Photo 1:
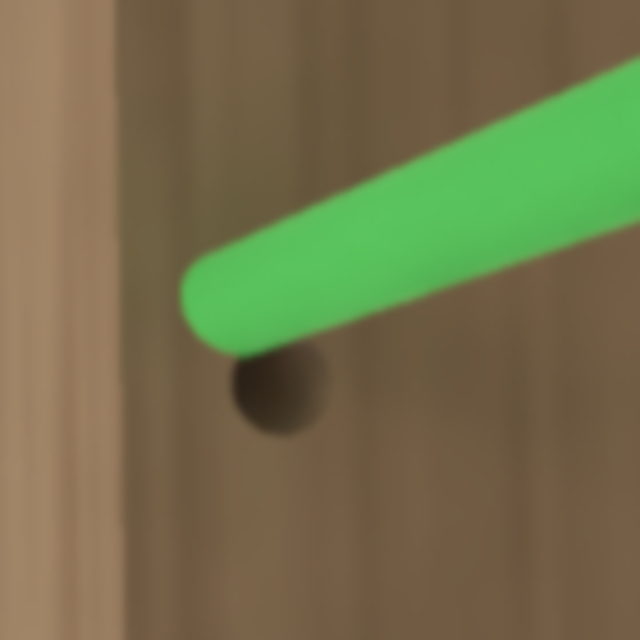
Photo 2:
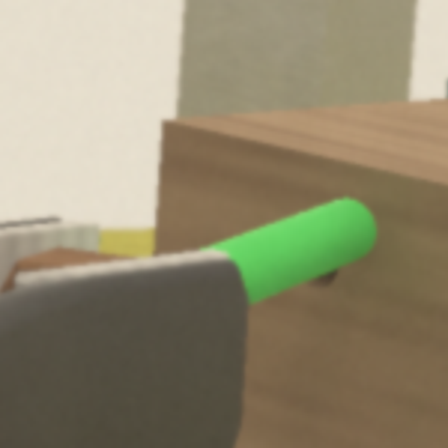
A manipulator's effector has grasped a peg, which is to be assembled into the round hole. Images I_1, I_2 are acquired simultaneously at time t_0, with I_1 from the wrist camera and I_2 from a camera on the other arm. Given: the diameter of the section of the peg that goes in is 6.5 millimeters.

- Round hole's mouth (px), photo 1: [281, 383]
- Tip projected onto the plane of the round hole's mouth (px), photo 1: [219, 302]
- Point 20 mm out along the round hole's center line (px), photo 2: [178, 275]
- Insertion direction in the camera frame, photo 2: [0.70, -0.05, 0.71]
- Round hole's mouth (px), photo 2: [316, 256]
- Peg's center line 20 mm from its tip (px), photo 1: [412, 231]
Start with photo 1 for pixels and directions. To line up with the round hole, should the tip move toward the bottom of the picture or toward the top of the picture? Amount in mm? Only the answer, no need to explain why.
3.8 mm down
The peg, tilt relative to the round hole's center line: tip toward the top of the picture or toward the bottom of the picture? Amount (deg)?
19.3° down
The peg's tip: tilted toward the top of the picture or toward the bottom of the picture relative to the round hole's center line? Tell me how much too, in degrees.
19.3° down
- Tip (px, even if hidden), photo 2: [348, 229]
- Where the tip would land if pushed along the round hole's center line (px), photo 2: [356, 228]
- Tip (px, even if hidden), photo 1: [228, 305]
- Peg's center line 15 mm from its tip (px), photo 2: [289, 252]
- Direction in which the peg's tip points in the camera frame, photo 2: [0.42, -0.11, 0.90]
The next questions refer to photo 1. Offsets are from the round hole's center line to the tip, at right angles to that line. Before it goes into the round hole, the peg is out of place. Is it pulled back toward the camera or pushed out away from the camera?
Pulled back
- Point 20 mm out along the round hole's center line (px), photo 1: [487, 455]
